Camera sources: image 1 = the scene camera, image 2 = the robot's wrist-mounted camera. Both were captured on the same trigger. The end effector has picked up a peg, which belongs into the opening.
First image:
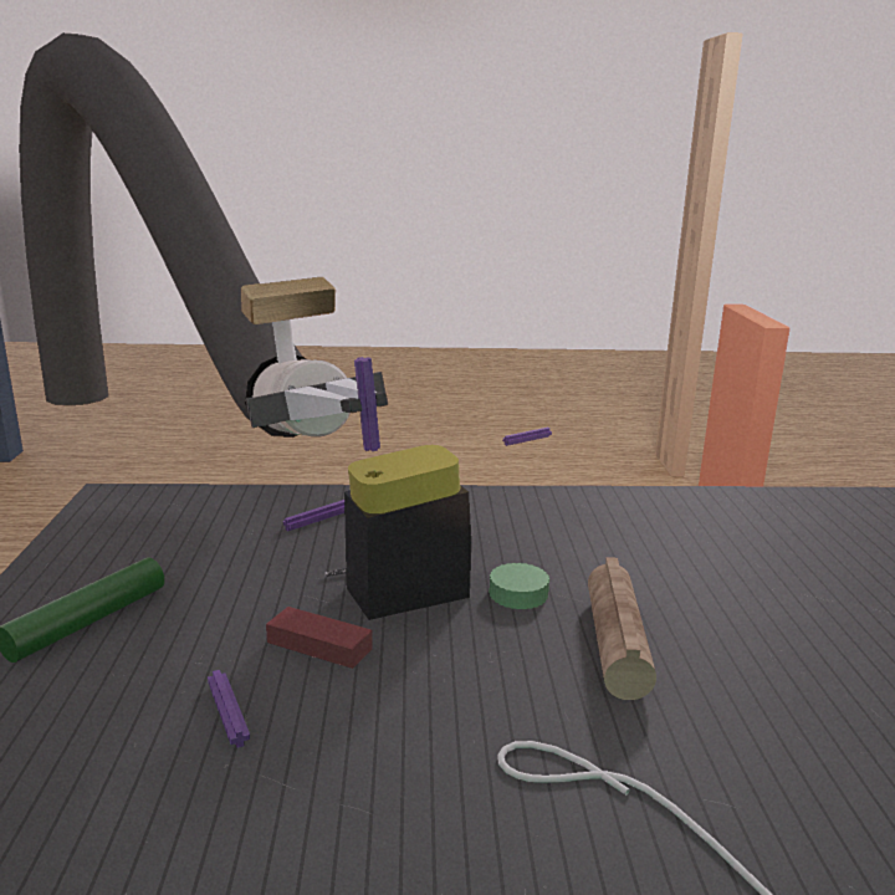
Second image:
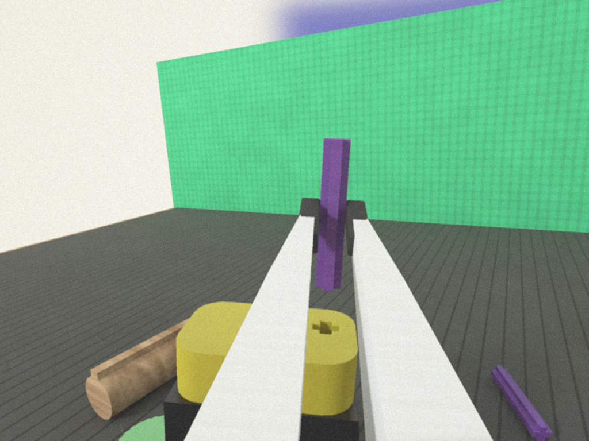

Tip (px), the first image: [372, 449]
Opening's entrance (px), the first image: [374, 474]
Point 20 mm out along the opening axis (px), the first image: [370, 444]
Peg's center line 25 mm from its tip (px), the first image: [368, 411]
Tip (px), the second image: [327, 286]
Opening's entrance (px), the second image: [326, 326]
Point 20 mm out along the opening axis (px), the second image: [329, 280]
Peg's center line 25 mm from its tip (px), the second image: [331, 225]
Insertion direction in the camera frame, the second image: [-0.04, 0.97, 0.23]
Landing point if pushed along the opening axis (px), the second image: [325, 326]
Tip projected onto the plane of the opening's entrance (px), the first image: [374, 474]

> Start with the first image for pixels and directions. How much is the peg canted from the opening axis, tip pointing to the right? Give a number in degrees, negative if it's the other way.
0.0

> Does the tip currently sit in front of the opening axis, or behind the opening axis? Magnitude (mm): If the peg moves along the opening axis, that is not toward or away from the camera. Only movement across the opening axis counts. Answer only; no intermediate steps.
0 mm

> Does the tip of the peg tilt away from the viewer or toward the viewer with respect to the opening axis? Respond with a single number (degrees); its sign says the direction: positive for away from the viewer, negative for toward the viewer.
0.0

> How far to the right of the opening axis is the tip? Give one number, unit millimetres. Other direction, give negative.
1

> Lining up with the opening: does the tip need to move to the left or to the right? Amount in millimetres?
1 mm left

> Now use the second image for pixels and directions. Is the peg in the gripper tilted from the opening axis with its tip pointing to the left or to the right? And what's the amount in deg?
0.0 degrees
